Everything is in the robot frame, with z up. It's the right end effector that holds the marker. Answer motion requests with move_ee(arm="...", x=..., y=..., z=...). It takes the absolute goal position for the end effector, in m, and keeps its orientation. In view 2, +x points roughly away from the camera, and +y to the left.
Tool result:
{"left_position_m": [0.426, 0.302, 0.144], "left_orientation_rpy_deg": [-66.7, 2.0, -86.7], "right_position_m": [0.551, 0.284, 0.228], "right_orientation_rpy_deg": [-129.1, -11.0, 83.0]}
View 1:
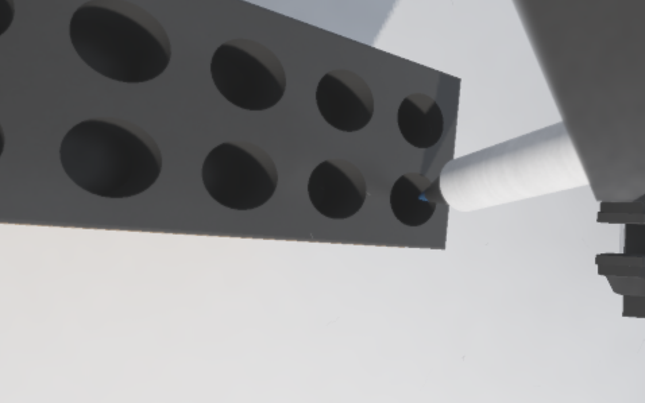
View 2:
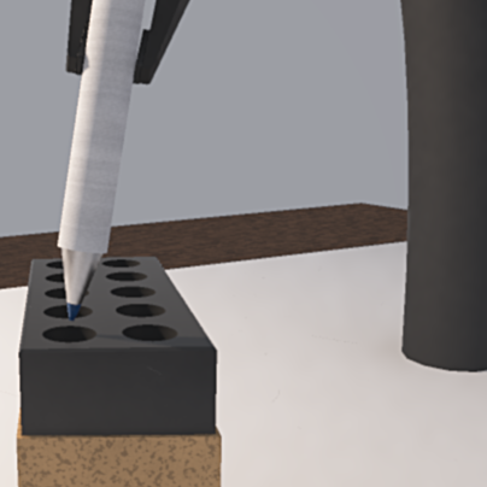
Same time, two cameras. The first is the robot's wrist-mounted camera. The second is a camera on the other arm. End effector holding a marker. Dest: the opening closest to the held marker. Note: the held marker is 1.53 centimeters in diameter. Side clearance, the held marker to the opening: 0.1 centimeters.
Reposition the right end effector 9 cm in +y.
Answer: move_ee(arm="right", x=0.551, y=0.374, z=0.228)
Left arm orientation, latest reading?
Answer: [-66.7, 2.0, -86.7]
